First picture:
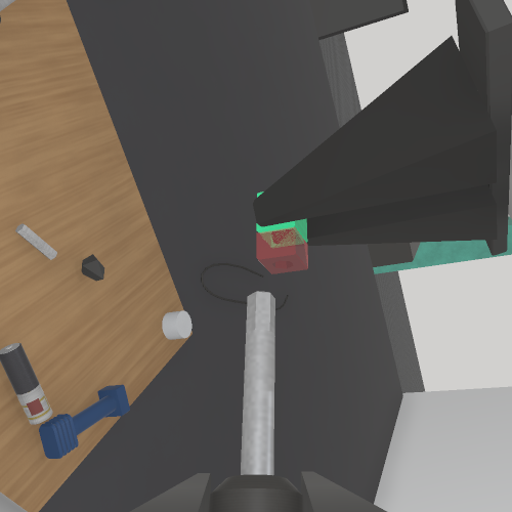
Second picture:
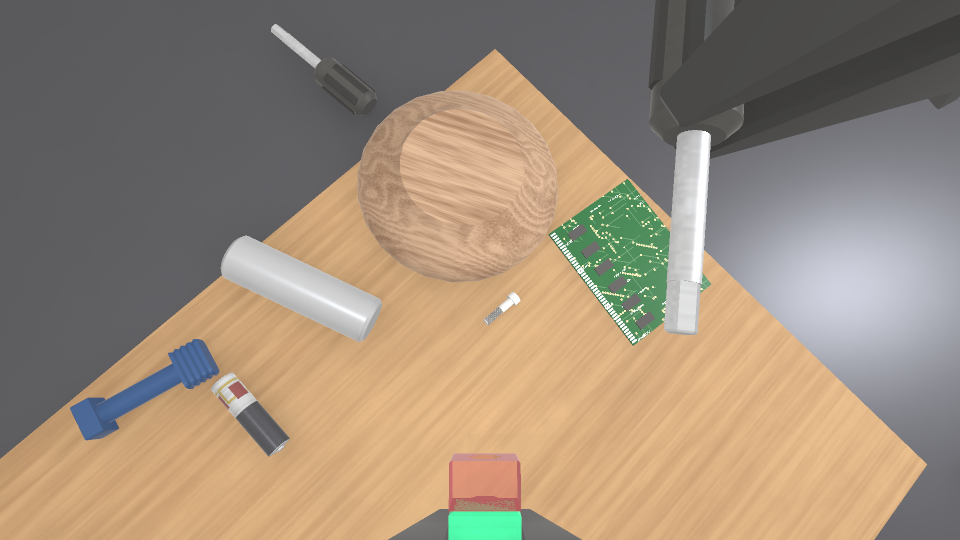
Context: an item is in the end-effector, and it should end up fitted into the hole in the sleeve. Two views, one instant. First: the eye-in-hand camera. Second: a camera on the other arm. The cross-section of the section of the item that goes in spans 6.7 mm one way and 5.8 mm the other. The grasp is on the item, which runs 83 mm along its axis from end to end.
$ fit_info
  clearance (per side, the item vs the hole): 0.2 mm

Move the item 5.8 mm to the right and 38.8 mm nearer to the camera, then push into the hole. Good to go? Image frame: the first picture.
Not yet. That move goes the wrong way. Swing the item's rear end 7 deg further from the camera, pivoting on its tip. Move the item 5.8 mm to the right and 38.8 mm further from the camera. Then push it straight in.
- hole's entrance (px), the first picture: (282, 264)
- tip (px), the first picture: (261, 296)
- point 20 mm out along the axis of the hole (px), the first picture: (283, 326)
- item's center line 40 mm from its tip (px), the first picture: (257, 473)
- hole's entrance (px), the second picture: (484, 456)
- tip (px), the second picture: (680, 333)
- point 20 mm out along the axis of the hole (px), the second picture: (484, 356)
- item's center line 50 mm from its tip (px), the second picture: (696, 98)
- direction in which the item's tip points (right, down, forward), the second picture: [-0.13, 0.98, -0.17]
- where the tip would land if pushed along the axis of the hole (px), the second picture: (689, 461)
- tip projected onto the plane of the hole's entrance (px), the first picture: (261, 205)

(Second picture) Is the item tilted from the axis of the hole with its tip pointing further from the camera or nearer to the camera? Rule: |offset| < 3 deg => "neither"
neither
